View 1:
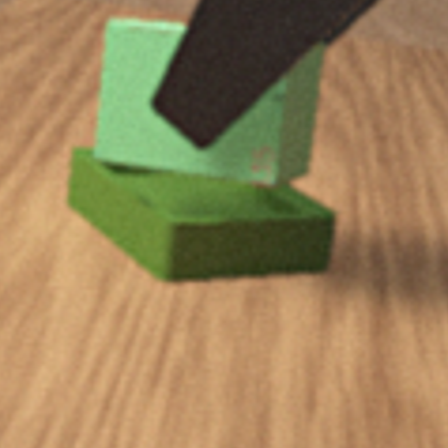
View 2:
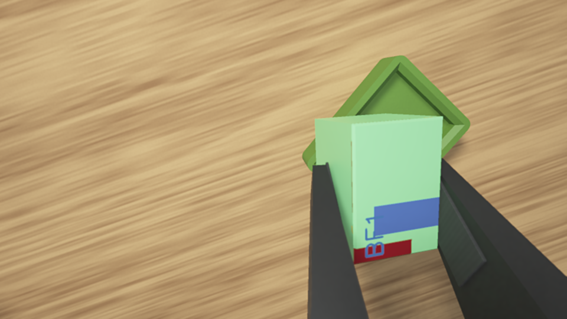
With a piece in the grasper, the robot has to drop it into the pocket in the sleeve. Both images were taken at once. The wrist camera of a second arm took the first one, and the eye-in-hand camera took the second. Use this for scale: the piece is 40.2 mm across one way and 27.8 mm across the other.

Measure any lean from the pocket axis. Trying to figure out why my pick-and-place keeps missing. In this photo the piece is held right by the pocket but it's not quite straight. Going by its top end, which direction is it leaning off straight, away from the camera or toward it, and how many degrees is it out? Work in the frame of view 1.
Away from the camera, 9°
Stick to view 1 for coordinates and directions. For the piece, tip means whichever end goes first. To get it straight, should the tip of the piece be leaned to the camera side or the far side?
Lean it 9° to the far side.
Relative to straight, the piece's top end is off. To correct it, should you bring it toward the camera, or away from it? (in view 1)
toward
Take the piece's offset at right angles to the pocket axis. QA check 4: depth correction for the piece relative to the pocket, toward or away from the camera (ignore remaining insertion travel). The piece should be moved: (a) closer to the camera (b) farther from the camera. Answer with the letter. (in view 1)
b
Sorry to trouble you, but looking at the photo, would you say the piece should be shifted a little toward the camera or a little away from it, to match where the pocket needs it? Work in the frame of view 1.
away
